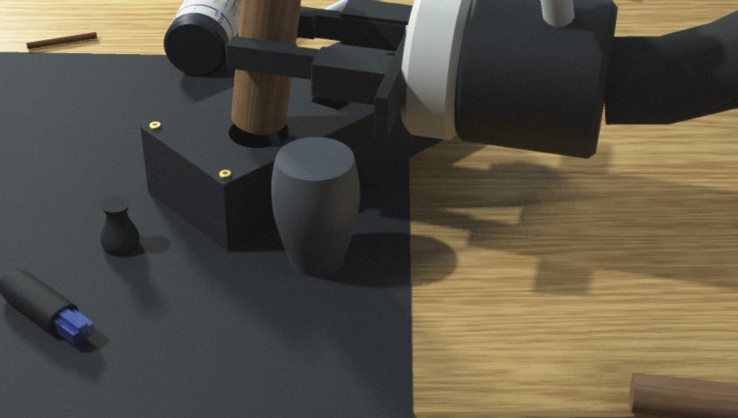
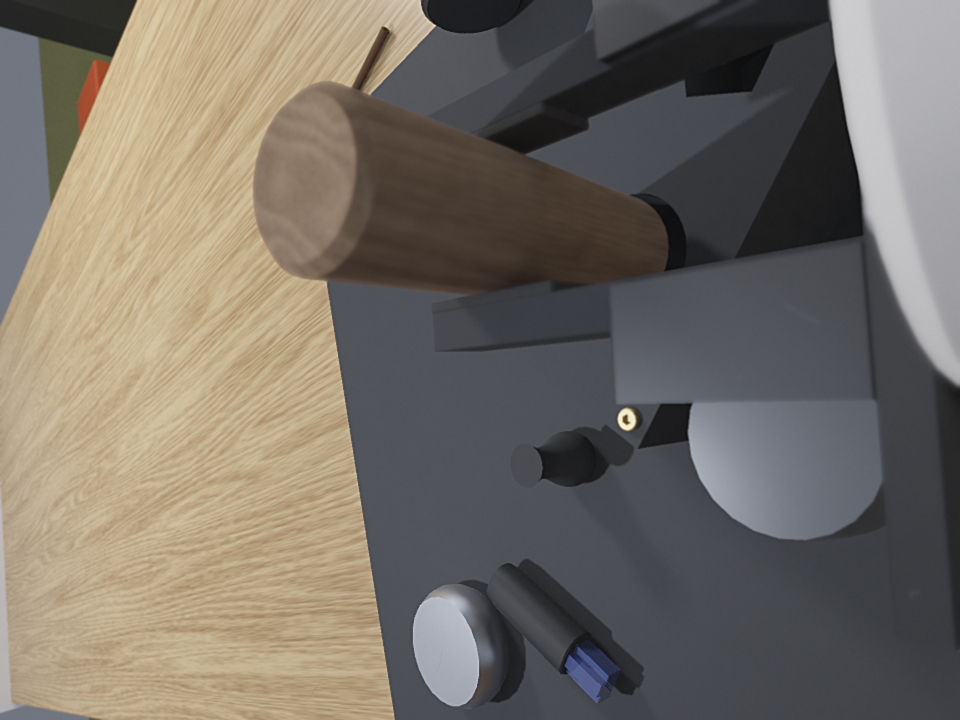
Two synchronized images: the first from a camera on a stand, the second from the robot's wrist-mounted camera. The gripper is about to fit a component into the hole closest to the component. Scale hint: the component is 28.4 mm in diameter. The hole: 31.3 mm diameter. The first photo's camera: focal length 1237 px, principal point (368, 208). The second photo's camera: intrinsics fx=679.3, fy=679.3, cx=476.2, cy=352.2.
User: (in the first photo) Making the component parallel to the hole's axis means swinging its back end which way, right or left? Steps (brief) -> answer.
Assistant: Leading end at (258, 121)
50 mm back along its center line: (267, 37)
If it were straight, that would be at (254, 34)
The difference has a component of 12.9 px right
At about 2.05 px/mm, that's 12.9 / 2.05 = 6.3 mm
Its back end leans asin(6.3 / 50) = 7° that way, so its leading end points left
Answer: left
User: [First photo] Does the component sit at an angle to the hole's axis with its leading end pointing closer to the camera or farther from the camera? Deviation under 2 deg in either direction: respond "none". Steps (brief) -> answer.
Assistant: If it were straight, the component would be seen about 58° from end-on
It's seen about 55° from end-on
Its back end leans 58 - 55 = 3° closer to the camera, so its leading end points farther from the camera
Answer: farther
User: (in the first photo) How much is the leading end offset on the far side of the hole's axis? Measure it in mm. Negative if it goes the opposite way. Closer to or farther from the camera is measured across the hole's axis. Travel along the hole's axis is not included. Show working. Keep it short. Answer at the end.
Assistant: The first photo: leading end at (258, 121), hole at (258, 131)
The second photo: leading end at (618, 254), hole at (632, 254)
Let g be the gap along the axis, d the offset away from the first photo's camera, and s the offset to the right in the first photo
s ≈ 0.2 mm
In the first photo it looks 5.2 mm out along the axis: 0.84 g + 0.54 d = 5.2
In the second photo it looks 0.5 mm across the axis (down is positive): -0.79 d - 0.61 s = 0.5
Solving: g = 6.7 mm, d = -0.8 mm
Answer: -0.8
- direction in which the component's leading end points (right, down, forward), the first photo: [-0.14, 0.77, 0.62]
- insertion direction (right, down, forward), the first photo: [-0.01, 0.81, 0.59]
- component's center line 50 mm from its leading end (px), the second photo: (495, 224)
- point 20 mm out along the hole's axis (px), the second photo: (583, 246)
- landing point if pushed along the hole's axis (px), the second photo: (633, 256)
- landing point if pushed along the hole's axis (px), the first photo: (259, 132)
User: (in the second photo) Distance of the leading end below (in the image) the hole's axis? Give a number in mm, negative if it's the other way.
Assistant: 0.5
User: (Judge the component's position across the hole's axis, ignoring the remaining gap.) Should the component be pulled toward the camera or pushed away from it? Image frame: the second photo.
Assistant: pushed
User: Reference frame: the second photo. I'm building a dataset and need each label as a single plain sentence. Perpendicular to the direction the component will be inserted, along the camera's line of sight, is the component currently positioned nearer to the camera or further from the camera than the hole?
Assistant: It is positioned nearer to the camera.
